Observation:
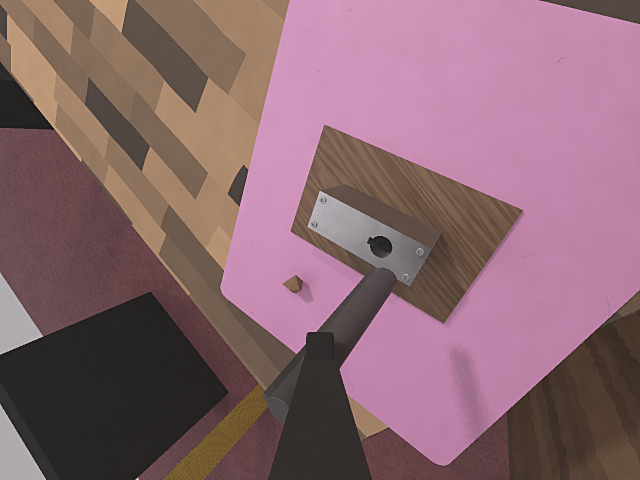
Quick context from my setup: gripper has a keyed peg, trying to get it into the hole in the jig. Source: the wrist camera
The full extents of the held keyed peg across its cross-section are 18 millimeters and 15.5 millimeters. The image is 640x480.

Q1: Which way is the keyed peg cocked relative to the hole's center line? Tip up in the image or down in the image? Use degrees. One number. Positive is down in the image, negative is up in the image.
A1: -9.4

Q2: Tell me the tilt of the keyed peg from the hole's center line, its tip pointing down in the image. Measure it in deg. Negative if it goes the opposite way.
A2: -9.4

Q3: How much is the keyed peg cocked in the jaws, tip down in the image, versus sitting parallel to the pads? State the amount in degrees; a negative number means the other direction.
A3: -6.7

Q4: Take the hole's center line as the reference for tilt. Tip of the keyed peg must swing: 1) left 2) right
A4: 1

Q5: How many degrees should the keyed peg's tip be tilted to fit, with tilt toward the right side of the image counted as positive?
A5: -3.8°

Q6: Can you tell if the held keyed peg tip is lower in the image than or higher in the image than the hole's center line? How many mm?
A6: 6 mm lower

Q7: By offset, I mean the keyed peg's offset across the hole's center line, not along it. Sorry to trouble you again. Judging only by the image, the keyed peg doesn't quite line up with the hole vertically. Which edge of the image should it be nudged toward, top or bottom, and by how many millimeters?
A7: Top, 6 mm

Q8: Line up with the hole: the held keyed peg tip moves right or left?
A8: left

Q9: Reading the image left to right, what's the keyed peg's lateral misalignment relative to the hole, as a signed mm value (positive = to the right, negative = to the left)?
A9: +16 mm
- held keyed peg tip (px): (385, 278)
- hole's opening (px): (380, 246)
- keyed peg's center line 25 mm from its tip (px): (368, 300)
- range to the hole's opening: 23.0 cm
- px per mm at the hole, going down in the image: 1.3
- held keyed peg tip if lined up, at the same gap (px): (360, 264)
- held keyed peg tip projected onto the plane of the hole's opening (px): (402, 258)
